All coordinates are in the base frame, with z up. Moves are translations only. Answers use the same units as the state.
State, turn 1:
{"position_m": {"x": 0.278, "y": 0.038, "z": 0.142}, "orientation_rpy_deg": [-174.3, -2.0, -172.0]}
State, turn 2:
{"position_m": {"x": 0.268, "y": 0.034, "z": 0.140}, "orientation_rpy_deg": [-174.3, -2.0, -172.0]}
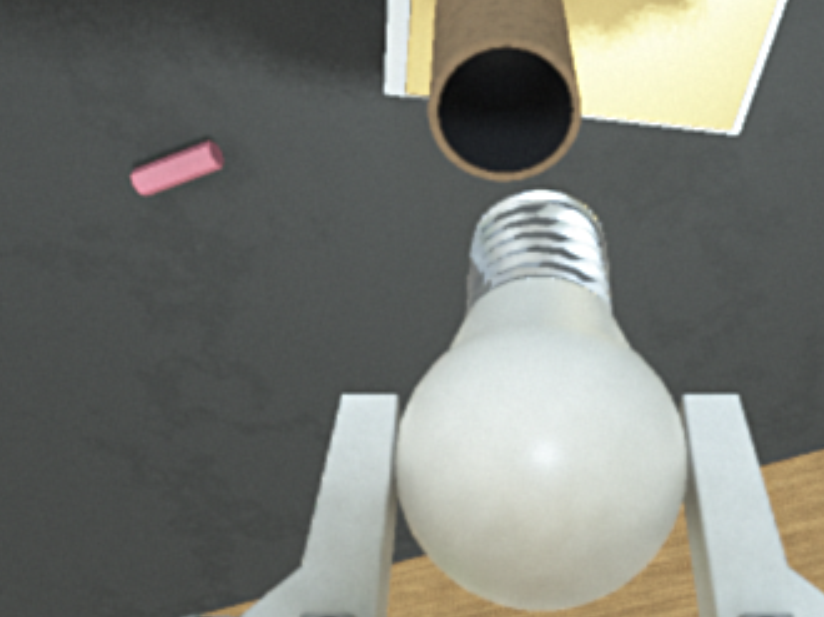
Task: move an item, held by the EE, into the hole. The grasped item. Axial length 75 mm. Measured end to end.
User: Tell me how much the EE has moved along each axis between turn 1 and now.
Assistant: {"x": -0.010, "y": -0.004, "z": -0.002}

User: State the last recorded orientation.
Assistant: [-174.3, -2.0, -172.0]

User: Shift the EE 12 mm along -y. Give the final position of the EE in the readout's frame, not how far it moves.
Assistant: {"x": 0.268, "y": 0.022, "z": 0.140}

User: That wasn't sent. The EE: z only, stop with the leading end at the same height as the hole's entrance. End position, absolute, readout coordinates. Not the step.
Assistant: {"x": 0.268, "y": 0.034, "z": 0.119}
